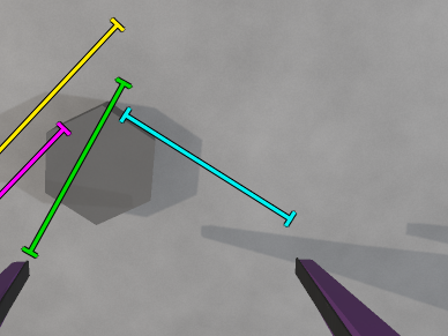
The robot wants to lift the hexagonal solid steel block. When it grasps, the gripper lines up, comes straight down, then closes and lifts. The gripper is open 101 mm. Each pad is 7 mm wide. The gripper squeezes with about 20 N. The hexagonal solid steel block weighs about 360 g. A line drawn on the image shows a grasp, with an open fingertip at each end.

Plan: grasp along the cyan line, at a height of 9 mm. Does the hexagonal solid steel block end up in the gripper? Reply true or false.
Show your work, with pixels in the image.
Open fingertips: (125, 115) and (290, 218)
Way in: a finger hits the hexagonal solid steel block at (119, 123).
Answer: false
